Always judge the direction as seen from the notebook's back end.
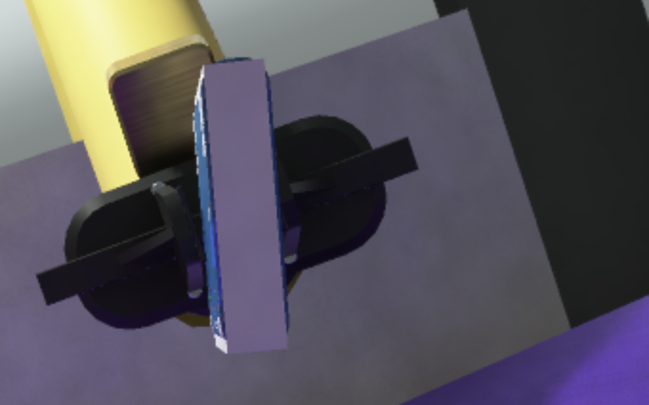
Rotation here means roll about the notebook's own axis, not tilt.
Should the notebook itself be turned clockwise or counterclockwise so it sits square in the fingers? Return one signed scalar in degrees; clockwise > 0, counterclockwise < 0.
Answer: 14
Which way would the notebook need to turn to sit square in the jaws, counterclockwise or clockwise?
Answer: Clockwise
